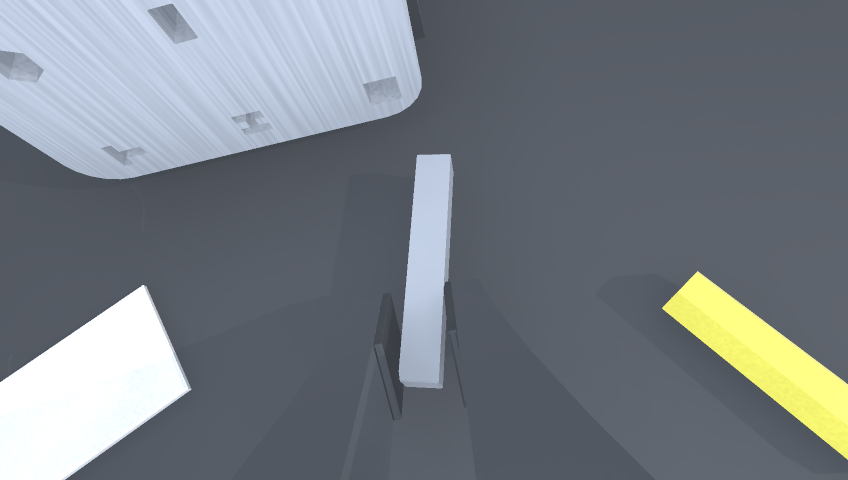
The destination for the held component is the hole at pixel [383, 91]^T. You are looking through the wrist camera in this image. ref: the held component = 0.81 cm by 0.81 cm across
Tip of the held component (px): [435, 162]
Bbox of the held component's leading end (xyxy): [417, 153, 453, 171]
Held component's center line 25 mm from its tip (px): [429, 257]
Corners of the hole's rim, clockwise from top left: [362, 84], [395, 76], [402, 98], [371, 105]
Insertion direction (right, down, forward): [-0.15, -0.90, 0.42]
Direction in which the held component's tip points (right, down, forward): [0.07, -0.91, 0.40]
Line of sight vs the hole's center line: 48°
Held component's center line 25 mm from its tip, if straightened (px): [453, 255]
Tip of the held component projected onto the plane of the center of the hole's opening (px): [423, 100]
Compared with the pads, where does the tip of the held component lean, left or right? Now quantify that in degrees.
13° right
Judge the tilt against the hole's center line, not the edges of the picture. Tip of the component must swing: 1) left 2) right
1
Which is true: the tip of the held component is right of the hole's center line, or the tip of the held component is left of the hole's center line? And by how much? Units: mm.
9.8 mm right
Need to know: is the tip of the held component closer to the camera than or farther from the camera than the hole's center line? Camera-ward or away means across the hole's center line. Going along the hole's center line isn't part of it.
Farther
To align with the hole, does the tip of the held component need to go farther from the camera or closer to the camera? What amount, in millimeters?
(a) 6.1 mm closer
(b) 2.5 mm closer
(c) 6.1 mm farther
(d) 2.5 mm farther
a
